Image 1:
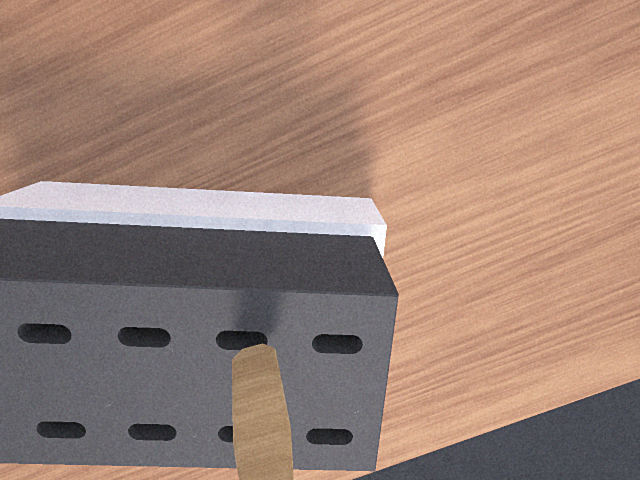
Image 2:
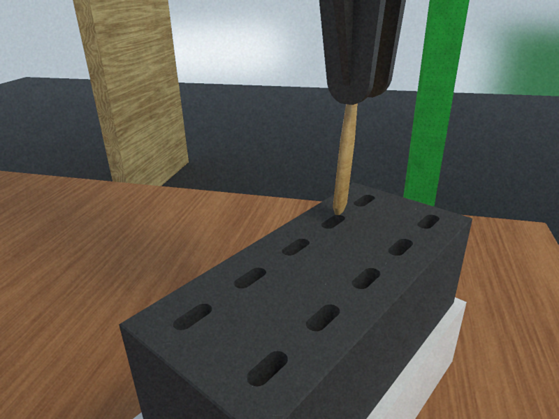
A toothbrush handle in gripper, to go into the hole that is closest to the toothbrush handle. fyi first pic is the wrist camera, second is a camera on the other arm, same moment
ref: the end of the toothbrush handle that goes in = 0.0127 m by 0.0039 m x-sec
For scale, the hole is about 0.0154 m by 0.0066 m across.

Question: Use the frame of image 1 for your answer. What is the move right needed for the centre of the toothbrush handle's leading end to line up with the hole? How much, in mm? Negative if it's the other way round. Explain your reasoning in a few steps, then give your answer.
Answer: Leading end at x=253, y=349, hole at x=241, y=340
Gap along the axis ≈ 3.5 mm
Pushed straight in, it lands at x=254, y=343
Its miss has a component of 13.0 px right
Scale that way ≈ 3.37 px/mm
Offset = 13.0 / 3.37 = 3.9 mm
So: -3.9
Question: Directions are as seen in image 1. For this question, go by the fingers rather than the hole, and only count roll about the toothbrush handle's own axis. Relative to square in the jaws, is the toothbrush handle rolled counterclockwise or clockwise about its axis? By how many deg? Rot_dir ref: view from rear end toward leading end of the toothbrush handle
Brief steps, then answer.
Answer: Across its leading end, its midline runs from x=240, y=353 to x=266, y=346
Square in the fingers, that would run from x=240, y=350 to x=266, y=348
So it's rolled about 14° counterclockwise
So: counterclockwise, 14°
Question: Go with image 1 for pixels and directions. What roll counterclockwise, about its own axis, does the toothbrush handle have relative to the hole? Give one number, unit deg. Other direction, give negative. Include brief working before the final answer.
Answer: Across its leading end, its midline runs from x=240, y=353 to x=266, y=346
Matched to the hole, that would run from x=240, y=350 to x=266, y=348
So it's rolled about 14° counterclockwise
So: 14
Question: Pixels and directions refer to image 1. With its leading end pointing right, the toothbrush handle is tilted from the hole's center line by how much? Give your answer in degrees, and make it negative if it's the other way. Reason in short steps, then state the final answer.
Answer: Leading end at x=253, y=349
30 mm back along its center line: x=260, y=419
If it were straight, that would be at x=238, y=424
The difference has a component of 20.9 px right
At about 4.41 px/mm, that's 20.9 / 4.41 = 4.7 mm
Its rear end leans asin(4.7 / 30) = 9° that way, so its leading end points left
So: -9
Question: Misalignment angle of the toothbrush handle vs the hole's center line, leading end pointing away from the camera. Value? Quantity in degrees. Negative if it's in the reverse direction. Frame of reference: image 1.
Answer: 4
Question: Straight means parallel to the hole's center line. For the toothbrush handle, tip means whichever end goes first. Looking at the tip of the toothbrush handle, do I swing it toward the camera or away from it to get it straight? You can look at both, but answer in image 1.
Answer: Toward
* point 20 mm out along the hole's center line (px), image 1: x=230, y=383
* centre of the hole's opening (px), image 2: x=333, y=221
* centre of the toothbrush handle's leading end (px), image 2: x=339, y=212
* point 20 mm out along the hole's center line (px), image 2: x=335, y=183
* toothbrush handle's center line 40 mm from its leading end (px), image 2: x=348, y=129
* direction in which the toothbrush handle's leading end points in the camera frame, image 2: [-0.06, 0.94, 0.33]
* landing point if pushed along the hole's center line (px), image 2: x=338, y=218
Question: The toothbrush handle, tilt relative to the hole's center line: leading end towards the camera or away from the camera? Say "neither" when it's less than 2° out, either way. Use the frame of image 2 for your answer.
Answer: towards
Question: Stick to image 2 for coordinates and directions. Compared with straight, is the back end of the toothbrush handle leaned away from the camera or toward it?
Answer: Away from the camera
